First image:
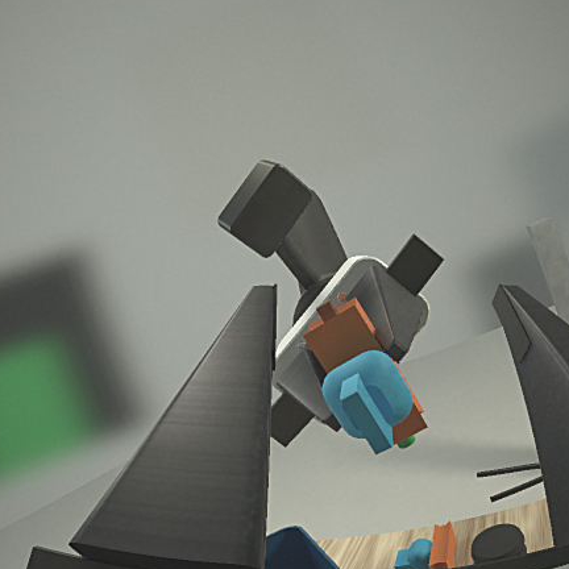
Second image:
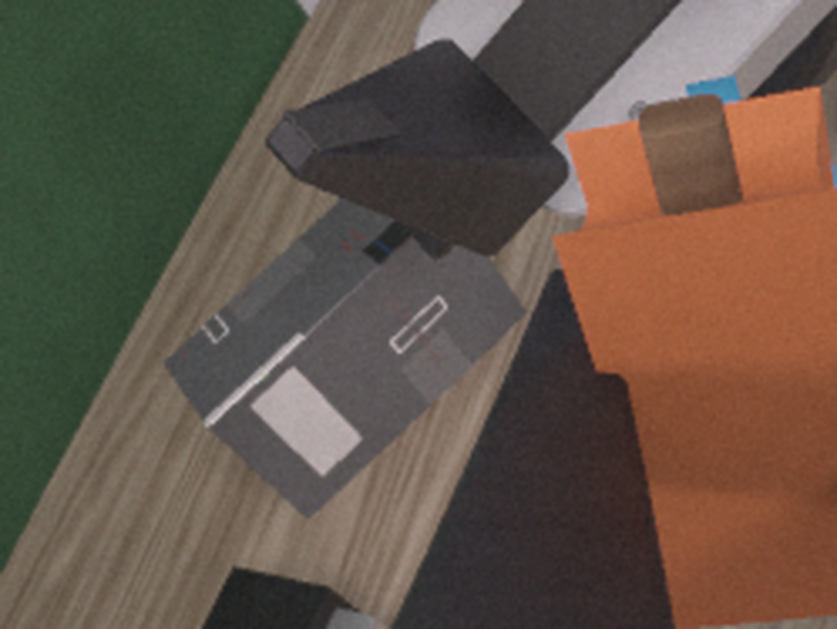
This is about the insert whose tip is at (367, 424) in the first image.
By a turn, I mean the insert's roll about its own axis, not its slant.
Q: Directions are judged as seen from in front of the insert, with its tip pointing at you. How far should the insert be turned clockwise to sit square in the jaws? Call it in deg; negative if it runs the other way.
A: -19
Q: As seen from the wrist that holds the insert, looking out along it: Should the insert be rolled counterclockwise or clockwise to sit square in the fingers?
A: Clockwise
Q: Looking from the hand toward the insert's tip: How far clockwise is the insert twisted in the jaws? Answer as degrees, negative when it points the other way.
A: -19
